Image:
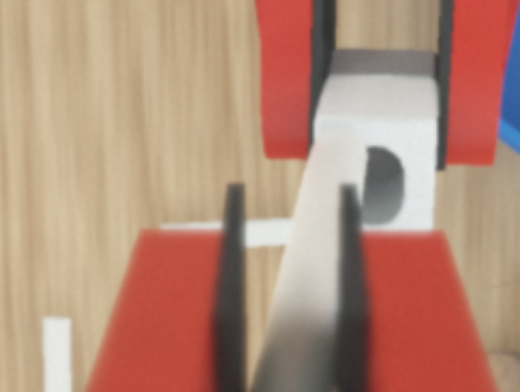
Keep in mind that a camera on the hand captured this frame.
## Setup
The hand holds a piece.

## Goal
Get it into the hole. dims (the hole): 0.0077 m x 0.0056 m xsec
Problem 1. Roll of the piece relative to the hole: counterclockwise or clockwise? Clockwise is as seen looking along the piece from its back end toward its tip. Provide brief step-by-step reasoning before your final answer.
Across its tip, its midline runs from [308, 159] to [362, 175]
Matched to the hole, that would run from [307, 166] to [363, 168]
So it's rolled about 16° clockwise
=> clockwise

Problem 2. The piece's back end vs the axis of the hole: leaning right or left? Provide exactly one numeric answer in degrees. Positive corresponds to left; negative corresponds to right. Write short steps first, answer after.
Tip at [335, 167]
30 mm back along its center line: [307, 306]
If it were straight, that would be at [307, 306]
The difference has a component of 0.0 px left
At about 13.92 px/mm, that's 0.0 / 13.92 = 0.0 mm
Its back end leans asin(0.0 / 30) = 0° that way
=> 0

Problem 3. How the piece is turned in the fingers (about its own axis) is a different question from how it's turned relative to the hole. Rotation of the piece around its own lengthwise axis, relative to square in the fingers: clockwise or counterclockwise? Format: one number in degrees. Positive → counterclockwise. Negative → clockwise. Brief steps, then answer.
Across its tip, its midline runs from [308, 159] to [362, 175]
Square in the fingers, that would run from [307, 166] to [363, 168]
So it's rolled about 16° clockwise
=> -16

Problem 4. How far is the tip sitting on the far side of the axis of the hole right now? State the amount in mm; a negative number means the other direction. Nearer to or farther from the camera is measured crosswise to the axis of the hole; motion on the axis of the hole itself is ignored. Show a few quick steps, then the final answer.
Tip at [335, 167], hole at [373, 187]
Gap along the axis ≈ 0.5 mm
Pushed straight in, it lands at [335, 165]
Its miss has a component of 16.0 px towards the camera
Scale that way ≈ 10.47 px/mm
Offset = 16.0 / 10.47 = 1.5 mm
=> -1.5
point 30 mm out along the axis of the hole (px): [355, 330]
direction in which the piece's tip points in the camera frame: [0.11, -0.46, 0.88]
